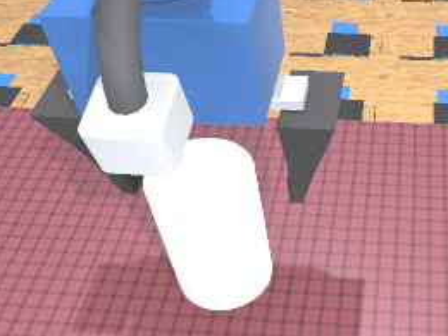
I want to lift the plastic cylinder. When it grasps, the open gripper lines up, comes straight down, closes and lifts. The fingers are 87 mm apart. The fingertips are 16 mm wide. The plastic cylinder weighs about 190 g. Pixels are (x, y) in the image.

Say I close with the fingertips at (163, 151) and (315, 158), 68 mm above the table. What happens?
It slips out as the fingers close.
